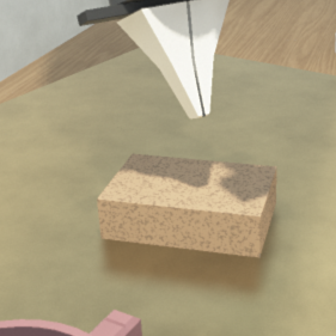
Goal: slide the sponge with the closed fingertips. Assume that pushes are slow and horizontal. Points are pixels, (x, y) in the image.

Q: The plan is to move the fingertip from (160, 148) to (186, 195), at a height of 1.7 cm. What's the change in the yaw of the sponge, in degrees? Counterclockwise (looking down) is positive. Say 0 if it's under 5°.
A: 8
